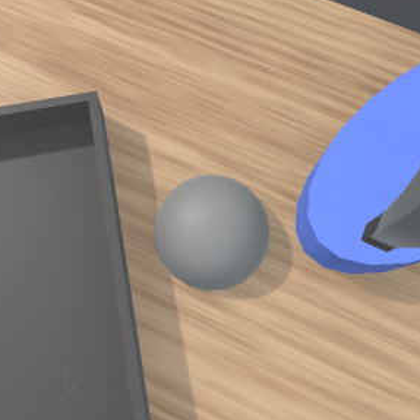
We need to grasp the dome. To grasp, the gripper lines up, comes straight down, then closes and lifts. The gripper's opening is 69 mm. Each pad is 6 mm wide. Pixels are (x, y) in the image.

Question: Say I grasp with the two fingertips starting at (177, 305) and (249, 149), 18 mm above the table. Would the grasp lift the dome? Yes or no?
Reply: No
